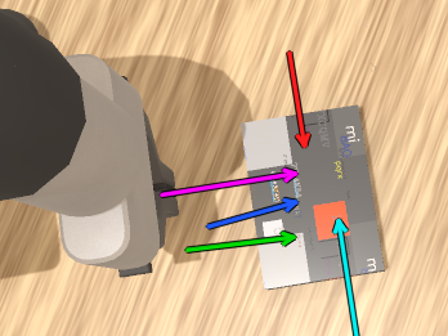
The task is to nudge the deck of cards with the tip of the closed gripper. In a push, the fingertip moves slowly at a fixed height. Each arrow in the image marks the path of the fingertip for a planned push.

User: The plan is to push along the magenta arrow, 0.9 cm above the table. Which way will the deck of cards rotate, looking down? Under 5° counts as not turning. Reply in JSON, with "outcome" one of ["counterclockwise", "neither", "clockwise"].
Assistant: {"outcome": "clockwise"}
